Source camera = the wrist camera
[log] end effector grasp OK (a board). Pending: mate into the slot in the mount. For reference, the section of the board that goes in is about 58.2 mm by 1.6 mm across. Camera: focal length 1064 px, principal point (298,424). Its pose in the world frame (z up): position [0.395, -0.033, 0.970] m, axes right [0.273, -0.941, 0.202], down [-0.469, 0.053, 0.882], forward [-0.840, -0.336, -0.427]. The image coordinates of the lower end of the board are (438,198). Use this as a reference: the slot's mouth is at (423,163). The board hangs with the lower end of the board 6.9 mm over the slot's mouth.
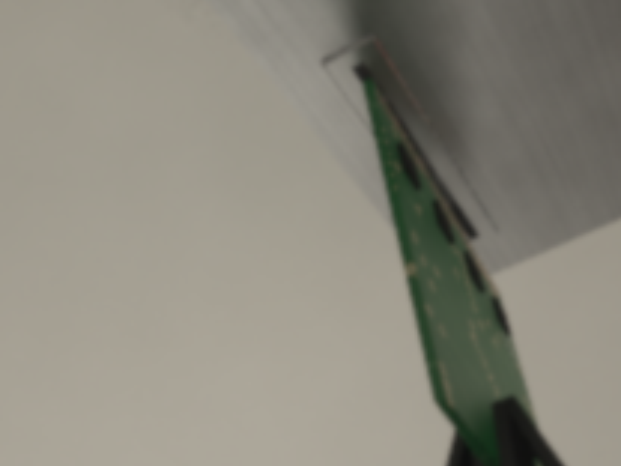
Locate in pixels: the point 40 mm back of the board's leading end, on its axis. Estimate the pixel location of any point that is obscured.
(486,379)

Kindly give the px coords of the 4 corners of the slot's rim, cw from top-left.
(351,69), (364,62), (479,235), (469,240)

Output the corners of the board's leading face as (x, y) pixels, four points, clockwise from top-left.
(364,86), (373,81), (497,287), (489,291)

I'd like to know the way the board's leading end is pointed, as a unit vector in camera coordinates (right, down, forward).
[-0.11, -0.81, 0.58]

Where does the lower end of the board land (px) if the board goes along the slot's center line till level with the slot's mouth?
(427,167)

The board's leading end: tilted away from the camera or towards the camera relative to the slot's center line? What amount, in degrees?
Away, 11°

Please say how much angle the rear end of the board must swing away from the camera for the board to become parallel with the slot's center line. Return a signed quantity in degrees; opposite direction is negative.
11

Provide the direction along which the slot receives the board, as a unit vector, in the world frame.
[0.00, 0.00, -1.00]

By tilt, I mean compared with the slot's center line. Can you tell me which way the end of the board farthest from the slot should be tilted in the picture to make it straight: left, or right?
Right

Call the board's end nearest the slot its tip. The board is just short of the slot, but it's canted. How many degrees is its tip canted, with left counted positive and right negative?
-2°

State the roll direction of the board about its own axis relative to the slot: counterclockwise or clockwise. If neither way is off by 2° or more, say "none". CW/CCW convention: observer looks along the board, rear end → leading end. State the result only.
none

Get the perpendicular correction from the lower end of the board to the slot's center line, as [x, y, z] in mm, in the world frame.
[1.0, 1.2, 0.0]
